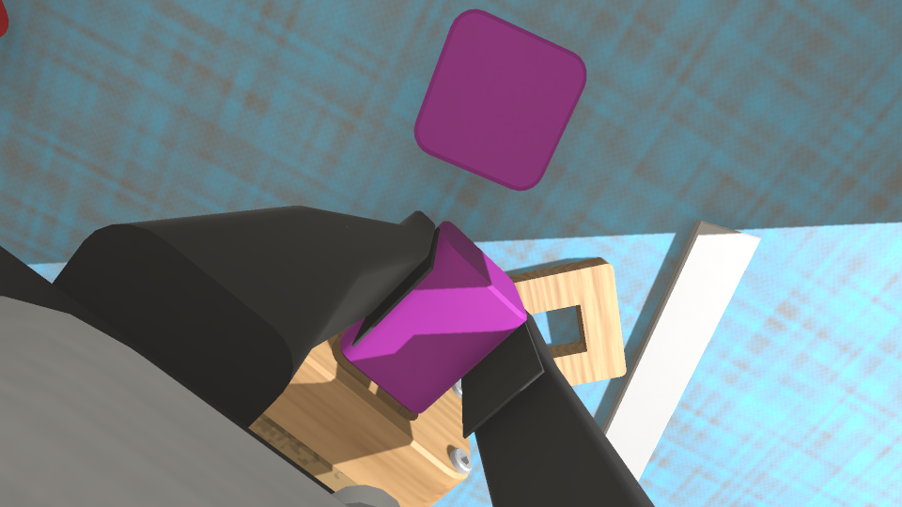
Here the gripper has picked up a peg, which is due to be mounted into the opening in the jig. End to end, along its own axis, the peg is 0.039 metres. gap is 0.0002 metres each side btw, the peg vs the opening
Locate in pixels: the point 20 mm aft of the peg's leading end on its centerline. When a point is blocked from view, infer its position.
x=435, y=311
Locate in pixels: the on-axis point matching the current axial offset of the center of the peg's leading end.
x=386, y=357
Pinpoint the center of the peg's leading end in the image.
x=387, y=357
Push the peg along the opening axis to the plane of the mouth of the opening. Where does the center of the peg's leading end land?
x=383, y=361
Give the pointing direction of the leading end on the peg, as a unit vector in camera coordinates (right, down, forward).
[-0.70, 0.69, 0.20]
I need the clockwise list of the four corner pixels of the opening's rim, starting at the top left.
x=355, y=306, x=424, y=365, x=416, y=428, x=326, y=355
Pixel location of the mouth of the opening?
x=382, y=361
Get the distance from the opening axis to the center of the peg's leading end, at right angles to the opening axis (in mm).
0.1
